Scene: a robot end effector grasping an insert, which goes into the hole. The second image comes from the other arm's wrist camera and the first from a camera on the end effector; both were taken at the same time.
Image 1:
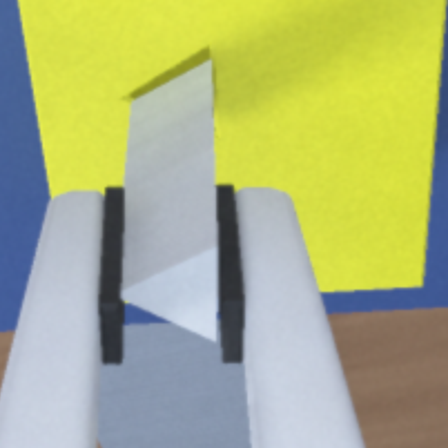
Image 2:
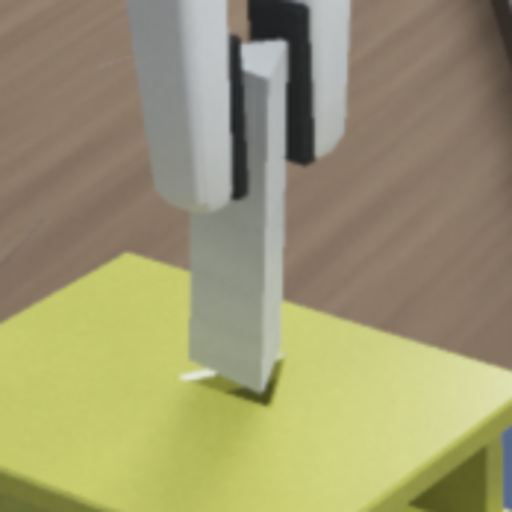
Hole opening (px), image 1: [184, 94]
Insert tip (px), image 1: [184, 101]
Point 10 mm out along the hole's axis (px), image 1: [186, 144]
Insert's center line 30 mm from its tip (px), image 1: [182, 261]
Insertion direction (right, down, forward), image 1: [0.03, -0.61, 0.79]
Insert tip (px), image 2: [243, 366]
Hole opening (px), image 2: [245, 378]
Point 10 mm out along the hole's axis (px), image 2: [240, 292]
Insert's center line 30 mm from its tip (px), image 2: [248, 102]
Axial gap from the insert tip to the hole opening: 1.3 mm
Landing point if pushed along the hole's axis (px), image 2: [244, 378]
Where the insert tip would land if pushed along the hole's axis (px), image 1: [184, 95]

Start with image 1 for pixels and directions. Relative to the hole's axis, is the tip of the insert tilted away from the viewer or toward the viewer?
Away

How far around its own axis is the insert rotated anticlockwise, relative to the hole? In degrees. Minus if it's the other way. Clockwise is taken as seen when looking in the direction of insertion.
-3
